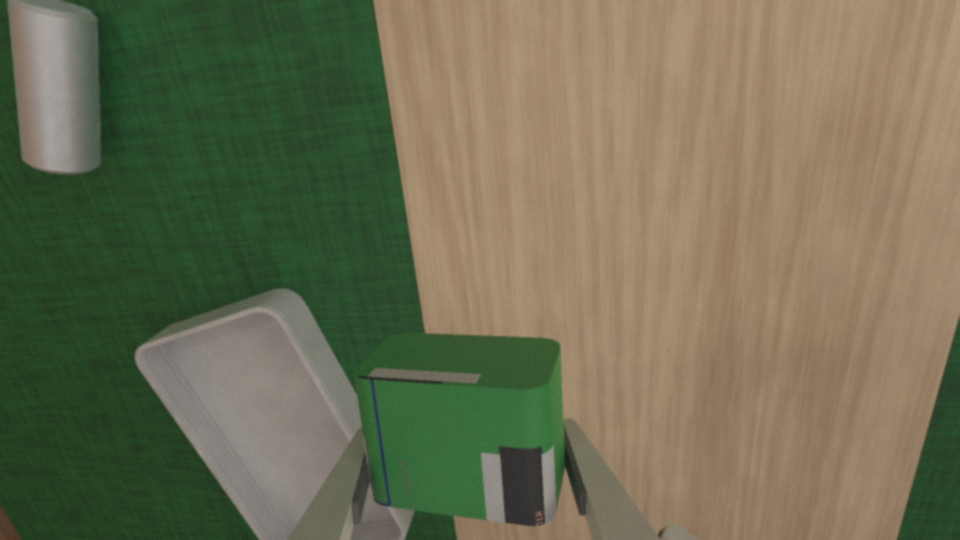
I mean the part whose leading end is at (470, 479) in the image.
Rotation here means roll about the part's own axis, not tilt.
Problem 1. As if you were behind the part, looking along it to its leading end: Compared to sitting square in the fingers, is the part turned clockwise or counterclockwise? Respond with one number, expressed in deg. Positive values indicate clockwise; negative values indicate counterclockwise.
+18
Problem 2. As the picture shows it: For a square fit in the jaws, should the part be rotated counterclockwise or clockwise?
Counterclockwise
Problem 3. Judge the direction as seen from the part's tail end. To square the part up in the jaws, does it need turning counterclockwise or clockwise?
Counterclockwise
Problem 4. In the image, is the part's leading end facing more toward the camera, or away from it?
Away
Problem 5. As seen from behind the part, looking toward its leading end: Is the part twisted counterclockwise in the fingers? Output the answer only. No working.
No
